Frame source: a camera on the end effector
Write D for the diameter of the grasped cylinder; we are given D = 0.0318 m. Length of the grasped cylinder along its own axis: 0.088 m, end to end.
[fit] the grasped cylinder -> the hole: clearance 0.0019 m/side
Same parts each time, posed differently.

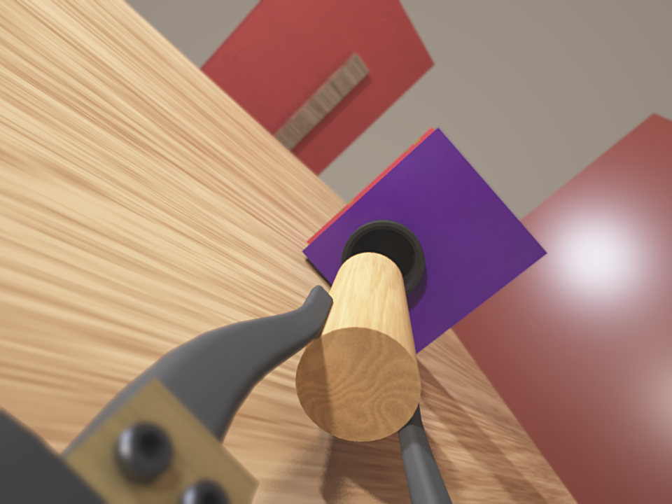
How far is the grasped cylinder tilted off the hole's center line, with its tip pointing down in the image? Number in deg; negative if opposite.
-1.1

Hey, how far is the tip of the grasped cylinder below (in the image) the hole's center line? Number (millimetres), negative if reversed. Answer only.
5.0
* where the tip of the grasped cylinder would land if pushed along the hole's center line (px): (371, 271)
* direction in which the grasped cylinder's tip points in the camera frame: [0.11, -0.20, 0.97]

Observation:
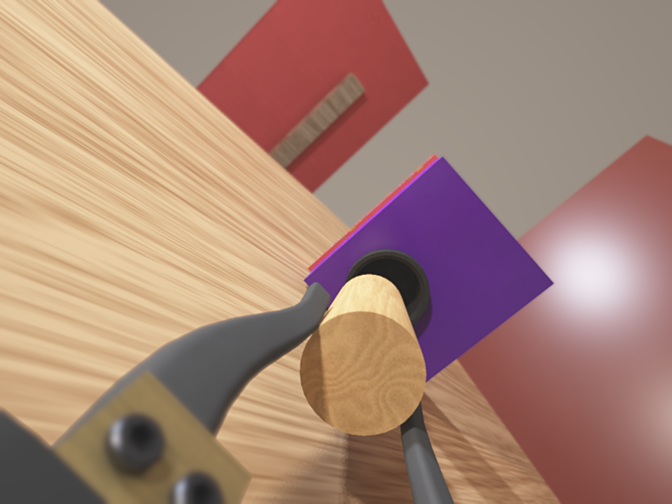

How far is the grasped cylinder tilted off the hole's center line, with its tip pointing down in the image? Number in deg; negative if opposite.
5.8

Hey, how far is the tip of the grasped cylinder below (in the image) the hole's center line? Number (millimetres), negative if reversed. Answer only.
2.1
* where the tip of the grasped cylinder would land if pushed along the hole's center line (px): (370, 296)
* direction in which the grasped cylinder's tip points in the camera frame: [0.10, -0.05, 0.99]

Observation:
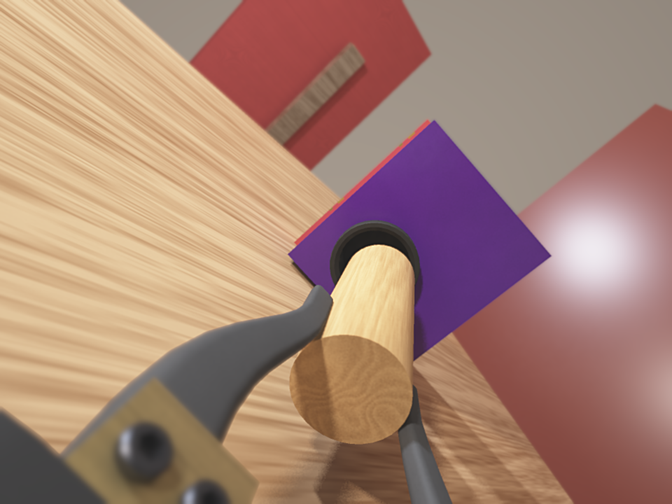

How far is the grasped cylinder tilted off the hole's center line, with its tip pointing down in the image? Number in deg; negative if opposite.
-3.7

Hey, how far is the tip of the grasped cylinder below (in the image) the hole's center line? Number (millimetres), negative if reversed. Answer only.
2.3
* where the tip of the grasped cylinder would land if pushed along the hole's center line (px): (379, 271)
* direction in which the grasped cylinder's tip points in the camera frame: [0.18, -0.26, 0.95]
